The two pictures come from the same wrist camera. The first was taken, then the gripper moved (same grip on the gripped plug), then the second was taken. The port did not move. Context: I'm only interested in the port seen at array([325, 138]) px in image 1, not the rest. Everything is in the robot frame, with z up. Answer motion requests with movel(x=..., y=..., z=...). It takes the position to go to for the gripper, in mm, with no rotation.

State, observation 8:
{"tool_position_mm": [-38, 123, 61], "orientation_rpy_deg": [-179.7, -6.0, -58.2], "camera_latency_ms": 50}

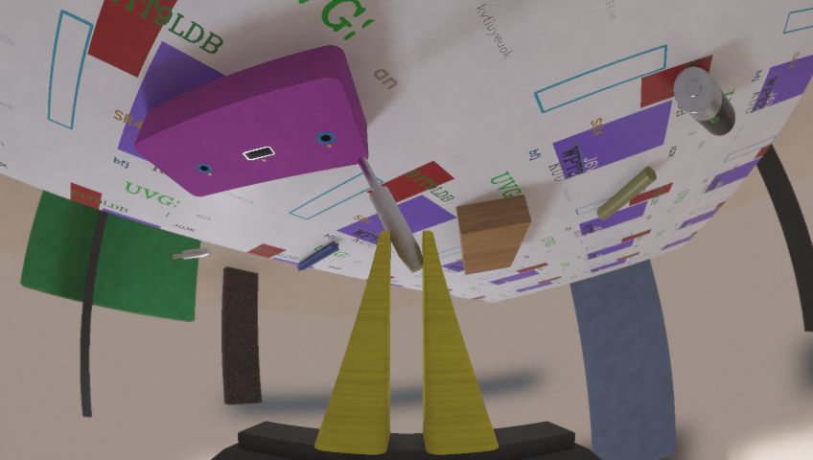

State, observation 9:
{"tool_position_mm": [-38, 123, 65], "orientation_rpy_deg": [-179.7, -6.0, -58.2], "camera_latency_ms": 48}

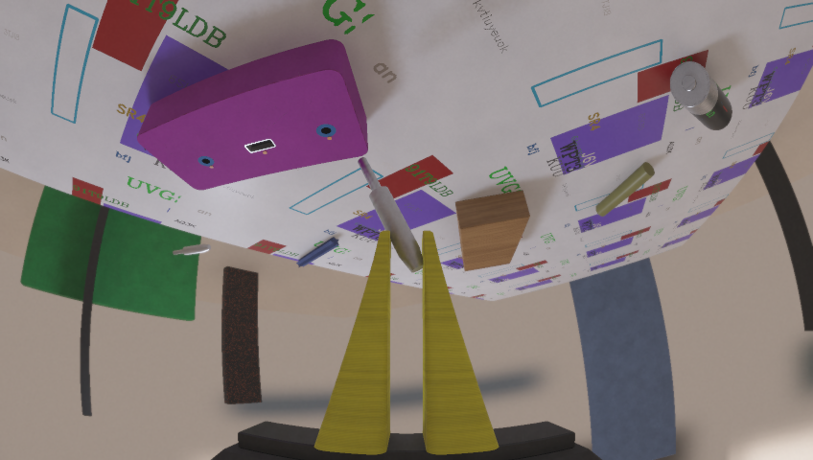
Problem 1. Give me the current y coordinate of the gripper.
123
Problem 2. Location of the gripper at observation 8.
[-38, 123, 61]
